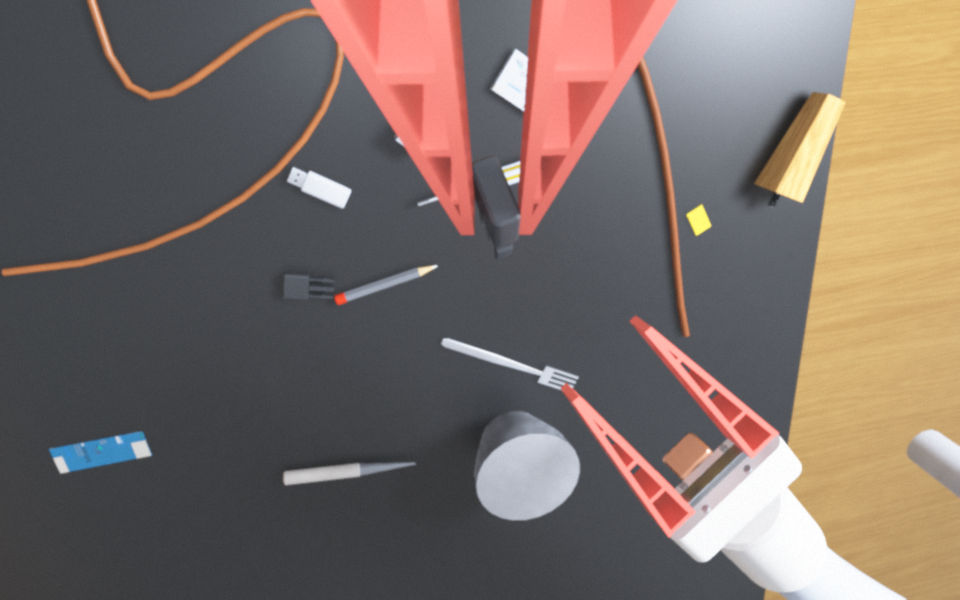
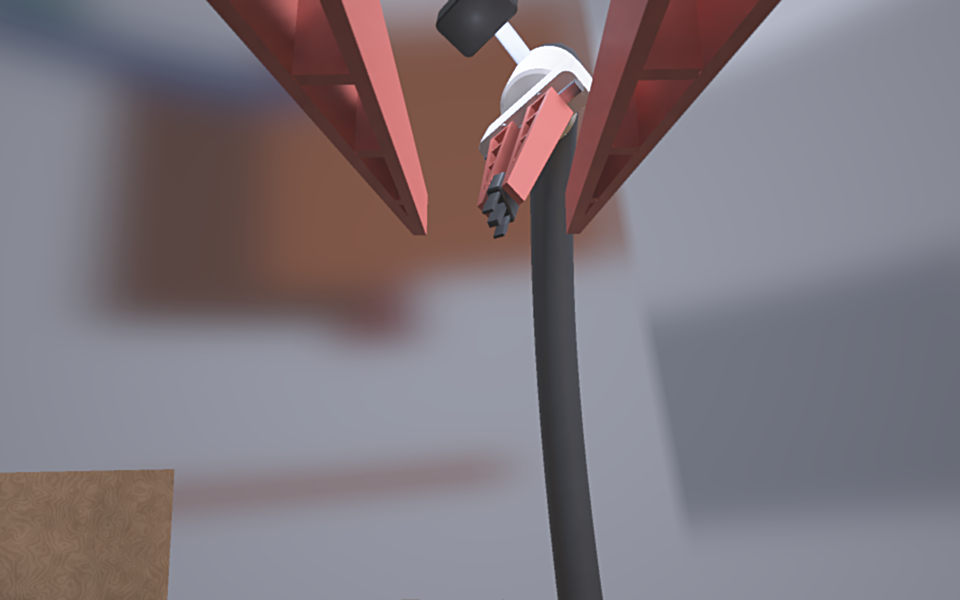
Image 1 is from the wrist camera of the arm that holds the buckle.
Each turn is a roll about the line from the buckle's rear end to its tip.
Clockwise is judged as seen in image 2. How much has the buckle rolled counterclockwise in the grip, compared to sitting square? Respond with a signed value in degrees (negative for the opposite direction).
-21
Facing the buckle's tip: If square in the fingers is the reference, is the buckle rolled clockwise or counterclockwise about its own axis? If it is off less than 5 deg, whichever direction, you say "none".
clockwise
